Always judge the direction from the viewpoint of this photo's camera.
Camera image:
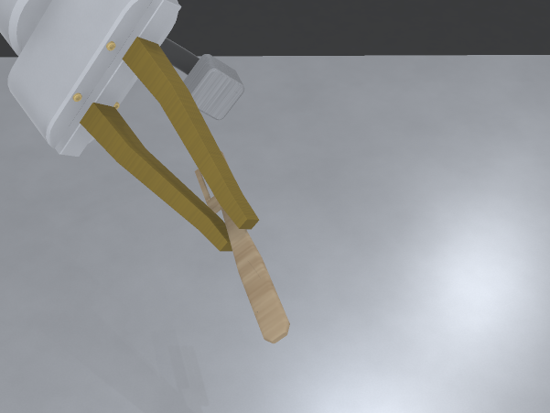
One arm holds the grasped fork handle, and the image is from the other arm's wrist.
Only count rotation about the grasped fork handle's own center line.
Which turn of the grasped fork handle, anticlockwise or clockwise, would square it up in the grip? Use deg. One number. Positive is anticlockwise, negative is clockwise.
16
